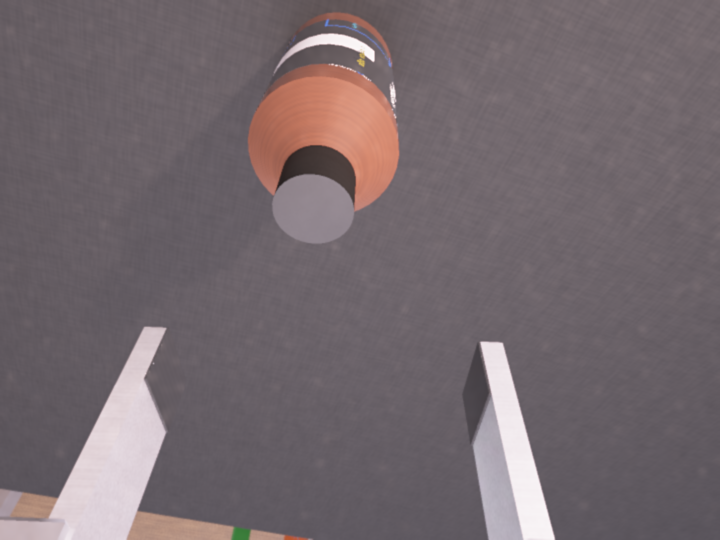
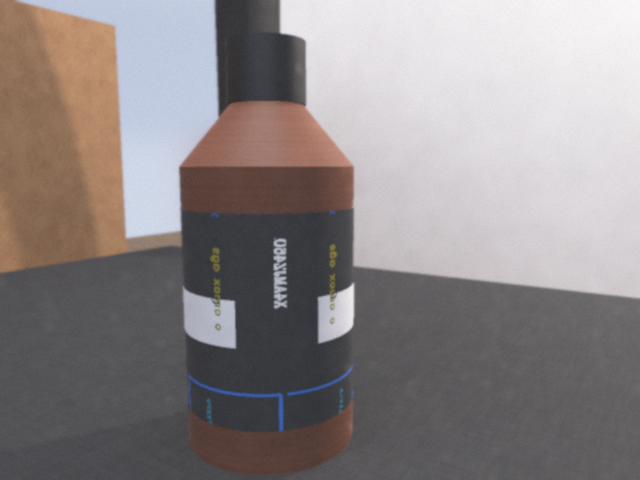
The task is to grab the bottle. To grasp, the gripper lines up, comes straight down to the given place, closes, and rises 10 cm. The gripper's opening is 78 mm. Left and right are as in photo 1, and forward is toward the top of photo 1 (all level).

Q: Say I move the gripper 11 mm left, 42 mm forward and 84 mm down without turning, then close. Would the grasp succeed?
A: No

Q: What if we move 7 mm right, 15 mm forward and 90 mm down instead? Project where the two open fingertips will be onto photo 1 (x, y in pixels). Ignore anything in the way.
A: [259, 152] and [458, 161]

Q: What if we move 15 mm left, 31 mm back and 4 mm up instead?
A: [150, 431] and [407, 442]

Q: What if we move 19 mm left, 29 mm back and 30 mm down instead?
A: [172, 342] and [392, 351]

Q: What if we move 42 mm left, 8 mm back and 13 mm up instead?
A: [6, 412] and [308, 425]
